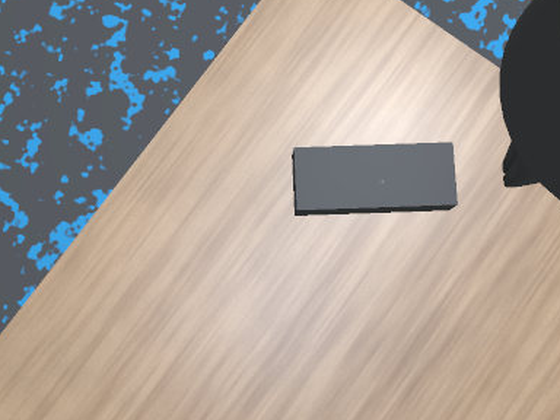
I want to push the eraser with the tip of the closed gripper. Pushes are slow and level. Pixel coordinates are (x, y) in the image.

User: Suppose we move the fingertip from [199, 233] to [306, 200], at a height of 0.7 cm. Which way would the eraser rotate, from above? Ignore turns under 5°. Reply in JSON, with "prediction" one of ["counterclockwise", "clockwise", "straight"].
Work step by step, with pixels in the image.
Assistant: In the image, it goes mostly right.
The center of mass is at [372, 179].
The push's line passes through the center of mass.
Pushing right, through the center of mass, slides it with almost no turn.
Answer: {"prediction": "straight"}
